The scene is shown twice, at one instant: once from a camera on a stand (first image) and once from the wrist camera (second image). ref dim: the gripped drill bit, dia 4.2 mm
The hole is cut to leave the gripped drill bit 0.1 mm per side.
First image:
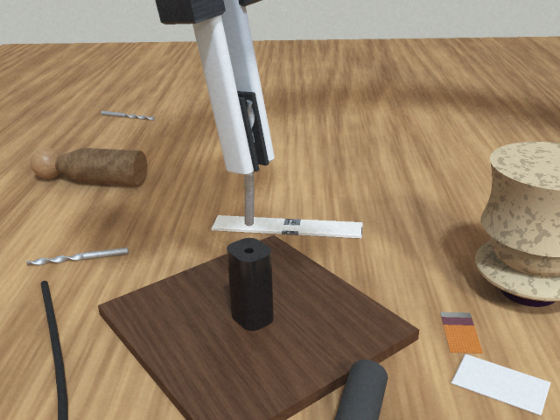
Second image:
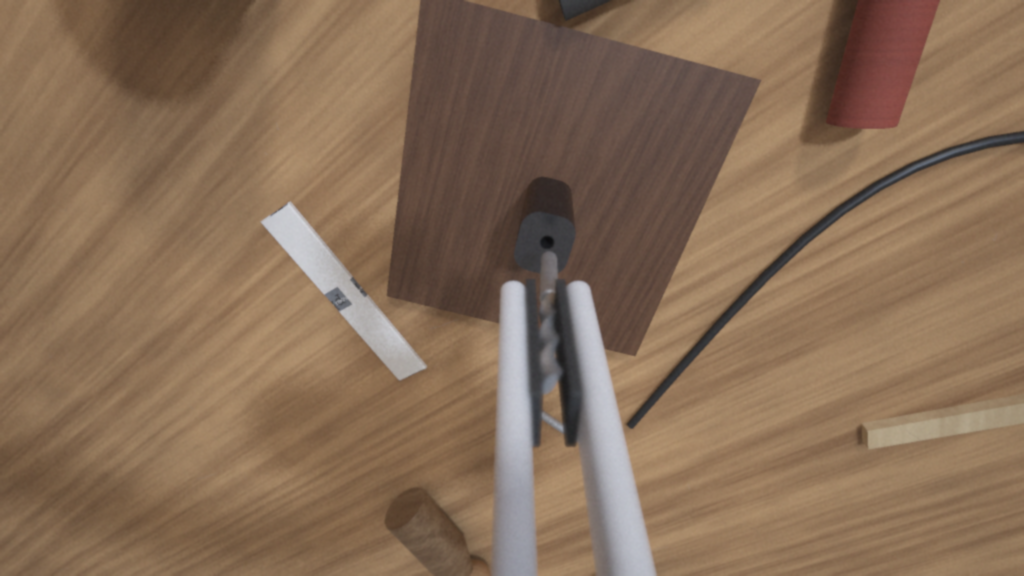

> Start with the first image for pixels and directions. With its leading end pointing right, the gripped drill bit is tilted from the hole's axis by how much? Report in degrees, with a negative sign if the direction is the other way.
-3
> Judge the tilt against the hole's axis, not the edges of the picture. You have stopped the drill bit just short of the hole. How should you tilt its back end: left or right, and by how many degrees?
Left, 3°
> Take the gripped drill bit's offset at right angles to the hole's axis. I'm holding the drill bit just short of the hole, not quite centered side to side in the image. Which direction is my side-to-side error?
Rightward.
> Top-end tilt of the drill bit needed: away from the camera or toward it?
The top end needs tilting 3° away from the camera.
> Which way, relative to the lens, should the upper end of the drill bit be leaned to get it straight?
Away from the lens
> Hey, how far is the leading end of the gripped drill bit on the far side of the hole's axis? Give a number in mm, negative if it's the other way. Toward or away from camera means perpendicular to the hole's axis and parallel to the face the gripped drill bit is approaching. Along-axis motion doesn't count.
-1.6
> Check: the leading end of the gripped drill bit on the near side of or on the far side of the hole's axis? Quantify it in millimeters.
Near side, 1.6 mm
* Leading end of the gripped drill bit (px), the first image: (249, 223)
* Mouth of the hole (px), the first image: (249, 250)
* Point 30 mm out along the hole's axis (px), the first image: (245, 191)
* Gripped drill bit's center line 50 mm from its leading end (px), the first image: (249, 118)
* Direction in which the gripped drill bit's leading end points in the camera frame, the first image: [-0.03, 0.86, 0.52]
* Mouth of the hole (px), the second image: (547, 242)
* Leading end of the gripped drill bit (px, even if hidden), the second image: (548, 258)
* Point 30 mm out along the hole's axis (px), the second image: (545, 290)
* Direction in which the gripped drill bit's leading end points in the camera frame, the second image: [0.07, -0.41, 0.91]
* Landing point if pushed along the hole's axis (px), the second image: (549, 237)
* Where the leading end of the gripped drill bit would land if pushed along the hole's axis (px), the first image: (250, 252)
